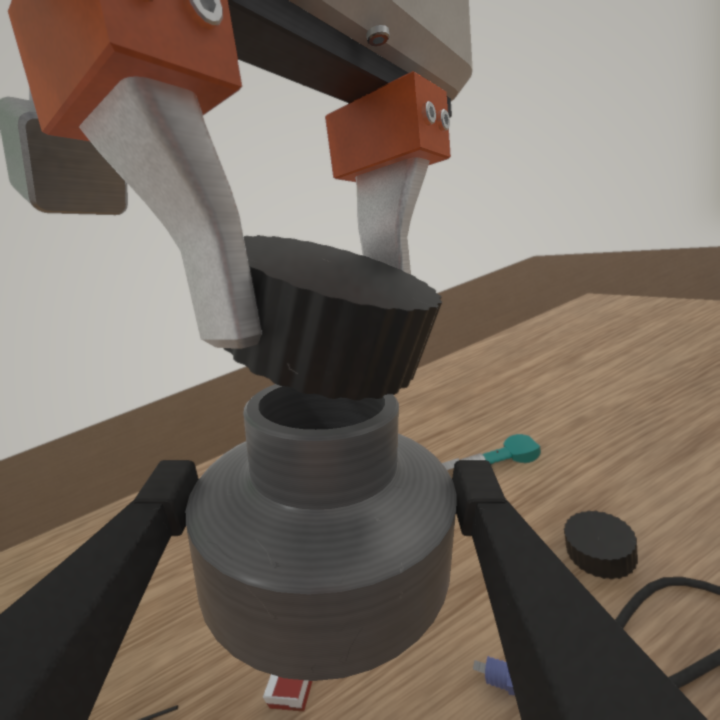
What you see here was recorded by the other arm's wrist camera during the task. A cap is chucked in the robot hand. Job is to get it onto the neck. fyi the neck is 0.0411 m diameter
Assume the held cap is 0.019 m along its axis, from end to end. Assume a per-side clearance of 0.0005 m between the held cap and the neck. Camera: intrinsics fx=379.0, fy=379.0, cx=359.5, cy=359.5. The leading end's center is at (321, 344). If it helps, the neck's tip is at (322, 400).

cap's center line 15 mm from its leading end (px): (335, 286)
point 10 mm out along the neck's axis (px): (321, 365)
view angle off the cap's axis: 66°
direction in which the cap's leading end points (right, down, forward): [-0.26, 0.87, 0.42]

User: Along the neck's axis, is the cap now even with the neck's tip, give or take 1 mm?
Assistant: no
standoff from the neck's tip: 17 mm
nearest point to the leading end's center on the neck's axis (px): (320, 339)
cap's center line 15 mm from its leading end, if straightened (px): (319, 282)
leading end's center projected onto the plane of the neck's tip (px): (323, 407)

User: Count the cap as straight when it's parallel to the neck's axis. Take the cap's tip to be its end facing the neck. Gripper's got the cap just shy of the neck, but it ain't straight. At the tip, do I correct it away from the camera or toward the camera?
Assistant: Toward

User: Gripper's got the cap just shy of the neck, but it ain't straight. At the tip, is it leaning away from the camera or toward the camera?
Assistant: Away

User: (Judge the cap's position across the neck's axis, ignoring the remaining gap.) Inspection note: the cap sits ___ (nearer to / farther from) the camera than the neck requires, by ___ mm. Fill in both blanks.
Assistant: Nearer to, 5 mm

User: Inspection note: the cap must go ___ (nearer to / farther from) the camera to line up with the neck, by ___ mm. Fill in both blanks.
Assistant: Farther from, 5 mm

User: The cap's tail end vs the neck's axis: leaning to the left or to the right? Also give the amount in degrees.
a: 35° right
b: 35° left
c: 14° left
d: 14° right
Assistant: d

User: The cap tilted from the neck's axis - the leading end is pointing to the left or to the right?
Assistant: left
